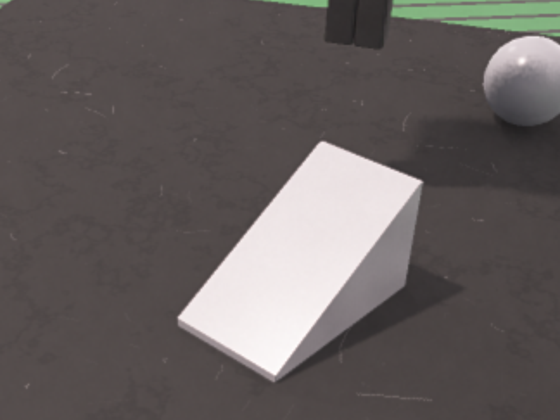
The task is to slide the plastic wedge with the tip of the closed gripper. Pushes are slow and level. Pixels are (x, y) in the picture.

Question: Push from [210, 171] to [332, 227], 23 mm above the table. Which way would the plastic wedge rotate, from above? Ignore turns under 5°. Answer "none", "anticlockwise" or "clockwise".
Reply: clockwise

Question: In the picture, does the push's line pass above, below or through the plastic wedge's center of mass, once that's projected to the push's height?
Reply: Above it

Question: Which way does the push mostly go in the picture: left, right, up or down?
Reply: right
